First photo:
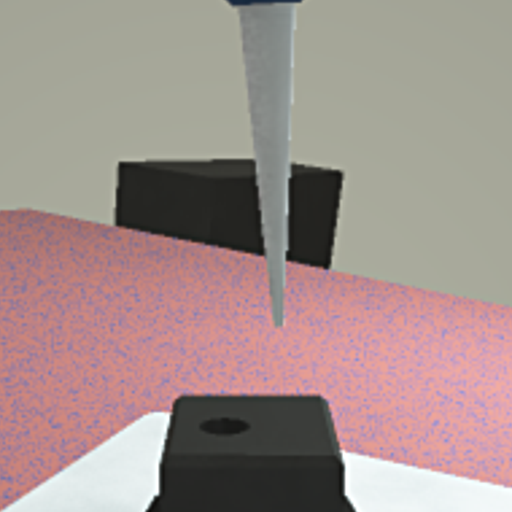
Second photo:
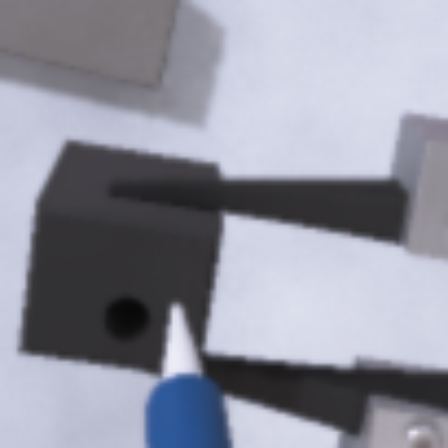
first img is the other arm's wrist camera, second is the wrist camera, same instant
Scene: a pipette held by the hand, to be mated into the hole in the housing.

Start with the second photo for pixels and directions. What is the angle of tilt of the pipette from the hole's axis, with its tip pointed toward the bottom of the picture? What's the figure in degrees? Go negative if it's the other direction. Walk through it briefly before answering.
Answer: Tip at (177, 309)
30 mm back along its center line: (184, 388)
If it were straight, that would be at (172, 374)
The difference has a component of 13.7 px toward the bottom of the picture
At about 7.96 px/mm, that's 13.7 / 7.96 = 1.7 mm
Its back end leans asin(1.7 / 30) = 3° that way, so its tip points toward the top of the picture
Answer: -3

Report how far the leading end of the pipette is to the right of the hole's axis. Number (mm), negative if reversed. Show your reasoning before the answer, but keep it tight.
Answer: Tip at (177, 309), hole at (127, 319)
Gap along the axis ≈ 15.5 mm
Pushed straight in, it lands at (178, 281)
Its miss has a component of 52.7 px right
Scale that way ≈ 6.8 px/mm
Offset = 52.7 / 6.8 = 7.8 mm
Answer: 7.8

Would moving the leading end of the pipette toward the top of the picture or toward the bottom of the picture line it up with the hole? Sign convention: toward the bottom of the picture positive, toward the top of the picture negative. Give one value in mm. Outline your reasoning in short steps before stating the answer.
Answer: Tip at (177, 309), hole at (127, 319)
Gap along the axis ≈ 15.5 mm
Pushed straight in, it lands at (178, 281)
Its miss has a component of 37.7 px toward the top of the picture
Scale that way ≈ 6.61 px/mm
Offset = 37.7 / 6.61 = 5.7 mm
Answer: 5.7

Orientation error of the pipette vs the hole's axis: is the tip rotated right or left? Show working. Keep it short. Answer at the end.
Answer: Tip at (177, 309)
30 mm back along its center line: (184, 388)
If it were straight, that would be at (172, 374)
The difference has a component of 10.8 px right
At about 8.35 px/mm, that's 10.8 / 8.35 = 1.3 mm
Its back end leans asin(1.3 / 30) = 2° that way, so its tip points left
Answer: left

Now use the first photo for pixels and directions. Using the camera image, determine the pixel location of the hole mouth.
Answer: (224, 426)

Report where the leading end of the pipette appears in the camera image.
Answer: (278, 325)

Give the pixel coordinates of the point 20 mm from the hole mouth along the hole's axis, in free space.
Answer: (223, 279)

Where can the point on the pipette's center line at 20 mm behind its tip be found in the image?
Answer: (272, 158)

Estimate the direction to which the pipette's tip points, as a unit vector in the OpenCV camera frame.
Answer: [0.05, 0.92, 0.38]

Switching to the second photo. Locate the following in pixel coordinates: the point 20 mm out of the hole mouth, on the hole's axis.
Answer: (120, 359)

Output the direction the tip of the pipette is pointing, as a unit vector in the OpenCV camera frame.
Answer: [-0.07, -0.41, 0.91]

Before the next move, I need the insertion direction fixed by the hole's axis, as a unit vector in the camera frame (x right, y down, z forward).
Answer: [-0.03, -0.35, 0.93]

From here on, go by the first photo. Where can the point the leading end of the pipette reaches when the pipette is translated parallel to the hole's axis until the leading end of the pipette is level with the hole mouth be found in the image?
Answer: (276, 443)

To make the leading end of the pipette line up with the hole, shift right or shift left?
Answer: left

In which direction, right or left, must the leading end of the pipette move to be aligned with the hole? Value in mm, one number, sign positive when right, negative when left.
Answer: -6.9

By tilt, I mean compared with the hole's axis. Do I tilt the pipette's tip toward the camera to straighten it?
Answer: Yes.

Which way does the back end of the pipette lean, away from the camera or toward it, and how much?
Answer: Toward the camera, 3 degrees.
